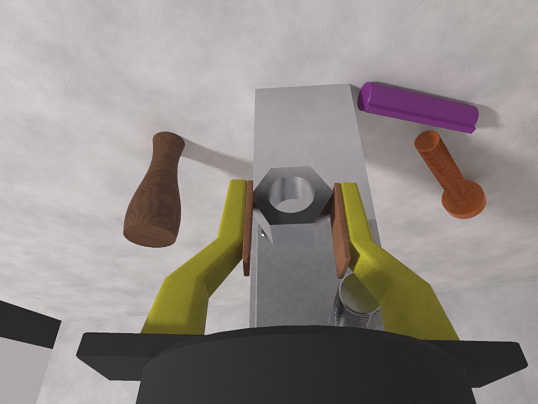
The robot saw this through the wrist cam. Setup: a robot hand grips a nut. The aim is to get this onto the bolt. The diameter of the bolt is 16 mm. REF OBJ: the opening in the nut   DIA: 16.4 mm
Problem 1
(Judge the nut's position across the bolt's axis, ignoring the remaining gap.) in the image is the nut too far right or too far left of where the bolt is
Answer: too far left

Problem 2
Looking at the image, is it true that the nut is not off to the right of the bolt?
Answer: Yes

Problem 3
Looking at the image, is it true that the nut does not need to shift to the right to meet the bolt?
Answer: No

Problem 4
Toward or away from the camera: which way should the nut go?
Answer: Toward the camera

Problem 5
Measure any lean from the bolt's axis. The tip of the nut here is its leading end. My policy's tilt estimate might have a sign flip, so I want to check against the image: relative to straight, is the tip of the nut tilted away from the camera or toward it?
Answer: The tip is tilted toward the camera.

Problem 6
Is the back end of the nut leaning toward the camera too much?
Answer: No

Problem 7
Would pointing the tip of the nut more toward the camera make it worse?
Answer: Yes

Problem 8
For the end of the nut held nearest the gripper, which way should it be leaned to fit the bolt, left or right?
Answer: right

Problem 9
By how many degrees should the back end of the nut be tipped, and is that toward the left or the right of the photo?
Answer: 3°, toward the right.

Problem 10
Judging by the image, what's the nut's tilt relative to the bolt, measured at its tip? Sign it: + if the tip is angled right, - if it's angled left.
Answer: 3°
